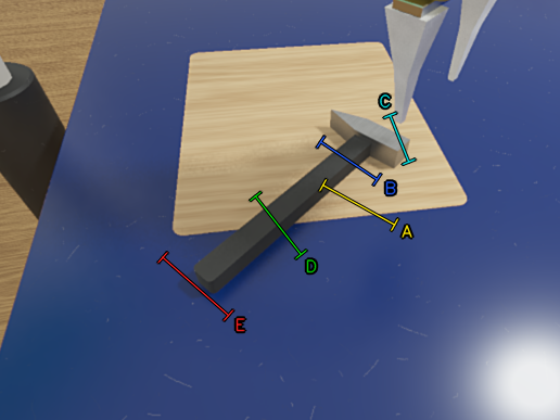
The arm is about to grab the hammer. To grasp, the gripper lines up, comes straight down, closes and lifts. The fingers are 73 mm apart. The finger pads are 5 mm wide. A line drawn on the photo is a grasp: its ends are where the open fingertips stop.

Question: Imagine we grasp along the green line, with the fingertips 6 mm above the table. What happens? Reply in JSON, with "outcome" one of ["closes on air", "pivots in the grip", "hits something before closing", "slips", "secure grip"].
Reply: {"outcome": "pivots in the grip"}
